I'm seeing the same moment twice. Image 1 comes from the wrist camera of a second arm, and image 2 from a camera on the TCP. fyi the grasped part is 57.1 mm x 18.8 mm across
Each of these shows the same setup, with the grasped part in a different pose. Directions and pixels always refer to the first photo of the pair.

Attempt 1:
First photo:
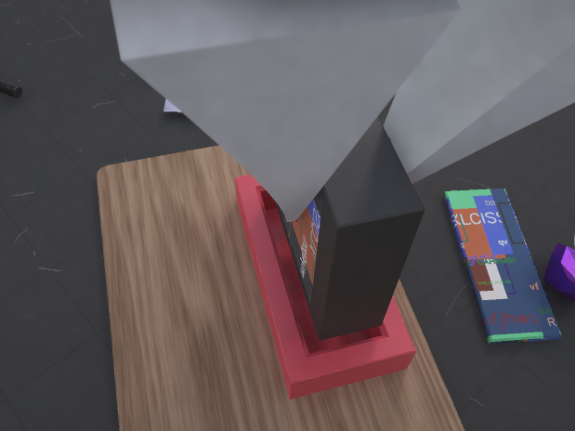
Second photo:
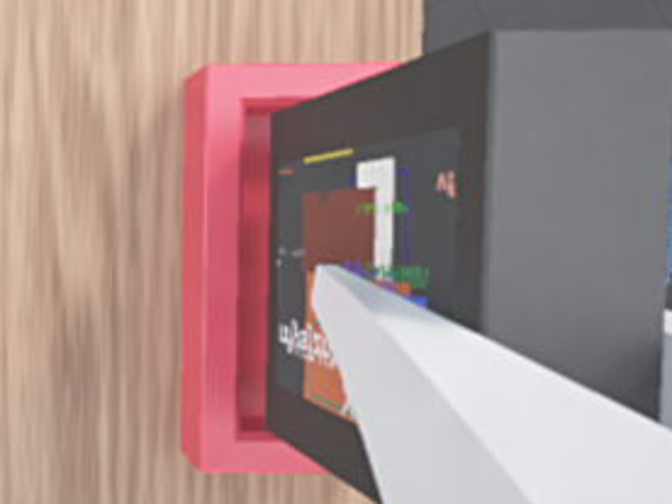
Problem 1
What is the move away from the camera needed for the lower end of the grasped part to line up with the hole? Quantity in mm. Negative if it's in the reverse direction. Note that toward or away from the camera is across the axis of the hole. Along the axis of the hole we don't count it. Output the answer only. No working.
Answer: -0.4
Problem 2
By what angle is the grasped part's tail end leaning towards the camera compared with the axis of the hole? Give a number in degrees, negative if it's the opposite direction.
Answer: 0
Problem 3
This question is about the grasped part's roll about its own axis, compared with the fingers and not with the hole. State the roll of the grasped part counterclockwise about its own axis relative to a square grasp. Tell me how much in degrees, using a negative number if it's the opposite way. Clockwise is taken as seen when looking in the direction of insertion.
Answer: 0
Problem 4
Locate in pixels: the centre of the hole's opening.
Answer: [316, 255]
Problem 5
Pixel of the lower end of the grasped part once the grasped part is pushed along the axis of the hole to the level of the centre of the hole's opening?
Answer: [320, 254]
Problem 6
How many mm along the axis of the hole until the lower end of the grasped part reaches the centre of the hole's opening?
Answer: 2.0 mm

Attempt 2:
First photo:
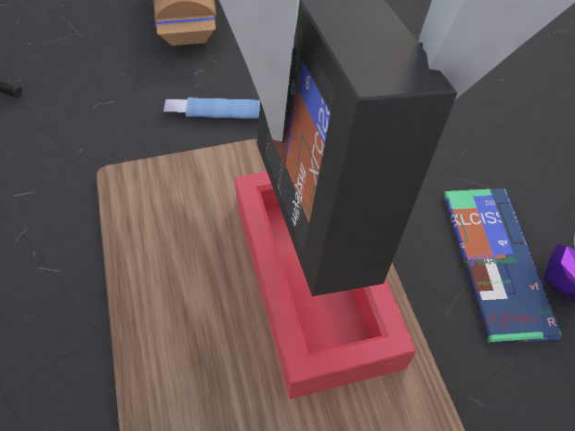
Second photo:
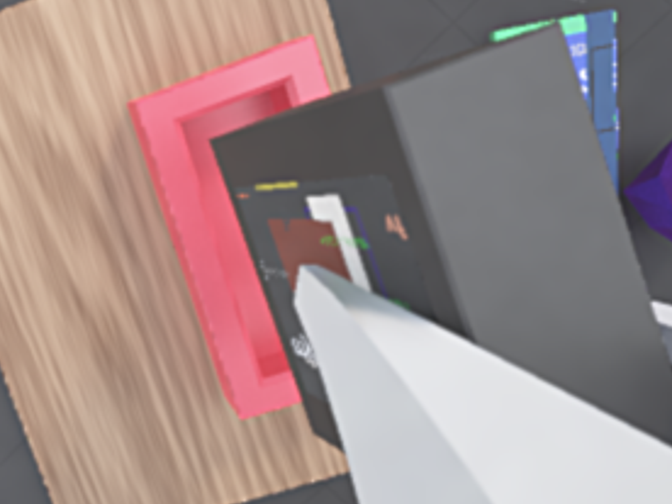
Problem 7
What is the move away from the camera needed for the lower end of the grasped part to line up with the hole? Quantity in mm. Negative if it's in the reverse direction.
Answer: 1.1
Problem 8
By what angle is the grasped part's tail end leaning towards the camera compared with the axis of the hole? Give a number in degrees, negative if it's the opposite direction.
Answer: -8
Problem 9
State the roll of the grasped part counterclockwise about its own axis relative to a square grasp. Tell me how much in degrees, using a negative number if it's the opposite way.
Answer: 21
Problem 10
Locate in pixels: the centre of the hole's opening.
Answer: [316, 255]
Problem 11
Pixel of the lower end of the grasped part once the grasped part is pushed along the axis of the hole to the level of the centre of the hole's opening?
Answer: [308, 257]
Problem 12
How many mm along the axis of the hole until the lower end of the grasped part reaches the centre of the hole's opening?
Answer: 26.5 mm

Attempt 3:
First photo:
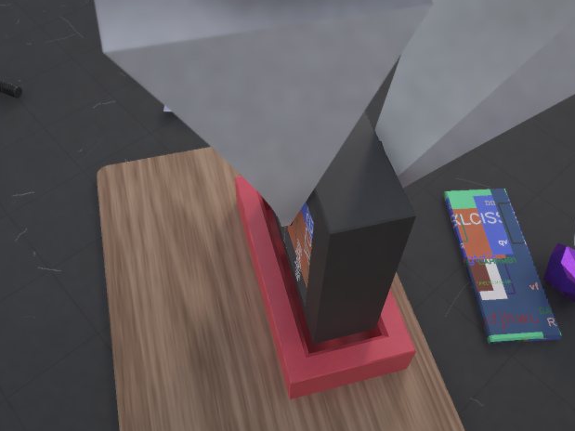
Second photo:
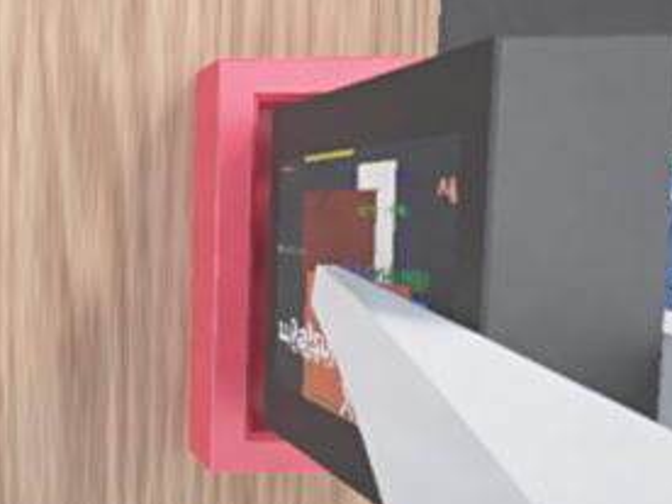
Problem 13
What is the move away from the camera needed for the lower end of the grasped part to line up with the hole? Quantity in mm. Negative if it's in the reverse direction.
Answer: 0.0
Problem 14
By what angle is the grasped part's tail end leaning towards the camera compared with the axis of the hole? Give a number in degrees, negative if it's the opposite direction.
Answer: 0
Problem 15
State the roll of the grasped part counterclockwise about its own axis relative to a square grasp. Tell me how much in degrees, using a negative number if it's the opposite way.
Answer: 0
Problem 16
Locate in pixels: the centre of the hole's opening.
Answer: [316, 255]
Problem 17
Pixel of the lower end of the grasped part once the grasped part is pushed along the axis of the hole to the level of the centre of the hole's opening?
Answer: [316, 255]
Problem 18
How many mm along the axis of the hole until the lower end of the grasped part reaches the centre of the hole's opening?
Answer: 0.2 mm
